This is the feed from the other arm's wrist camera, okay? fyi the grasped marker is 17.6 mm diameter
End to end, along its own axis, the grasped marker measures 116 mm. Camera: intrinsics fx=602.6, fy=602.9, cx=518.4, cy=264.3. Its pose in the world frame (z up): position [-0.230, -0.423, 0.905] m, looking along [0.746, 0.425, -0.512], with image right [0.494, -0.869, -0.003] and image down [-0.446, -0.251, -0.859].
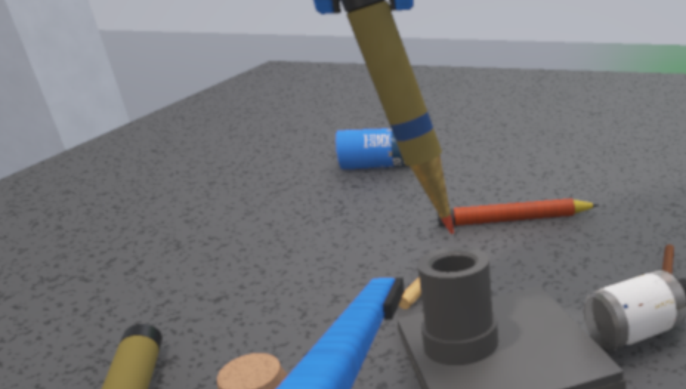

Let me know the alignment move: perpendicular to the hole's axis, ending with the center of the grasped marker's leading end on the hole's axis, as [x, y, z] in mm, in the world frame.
[-8.6, -5.6, 1.0]
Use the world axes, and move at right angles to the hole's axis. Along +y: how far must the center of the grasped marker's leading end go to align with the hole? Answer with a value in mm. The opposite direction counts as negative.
-5.6
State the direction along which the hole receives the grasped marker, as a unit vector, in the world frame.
[-0.06, -0.08, -1.00]
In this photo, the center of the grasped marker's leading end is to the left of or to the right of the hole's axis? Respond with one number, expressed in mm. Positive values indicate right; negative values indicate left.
0.8
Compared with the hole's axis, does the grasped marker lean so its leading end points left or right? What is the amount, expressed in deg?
right, 14.2°
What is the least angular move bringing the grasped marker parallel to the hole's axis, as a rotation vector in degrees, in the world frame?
[11, 9, -1]
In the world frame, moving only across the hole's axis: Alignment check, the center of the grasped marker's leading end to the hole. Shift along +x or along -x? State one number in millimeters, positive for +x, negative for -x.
-8.6
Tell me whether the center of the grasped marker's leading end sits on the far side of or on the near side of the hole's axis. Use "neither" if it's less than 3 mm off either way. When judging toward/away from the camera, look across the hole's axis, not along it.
far side
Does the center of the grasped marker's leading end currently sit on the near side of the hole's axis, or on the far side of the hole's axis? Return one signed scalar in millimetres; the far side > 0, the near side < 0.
10.3
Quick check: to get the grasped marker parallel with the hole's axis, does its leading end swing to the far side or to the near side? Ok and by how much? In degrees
near side, 0.2°
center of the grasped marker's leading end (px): (452, 233)
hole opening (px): (453, 261)
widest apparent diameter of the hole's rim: 44 px
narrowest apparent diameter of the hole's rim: 18 px
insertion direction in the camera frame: [0.04, 0.90, 0.43]
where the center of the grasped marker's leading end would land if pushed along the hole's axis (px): (454, 252)
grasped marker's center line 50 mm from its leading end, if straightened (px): (442, 128)
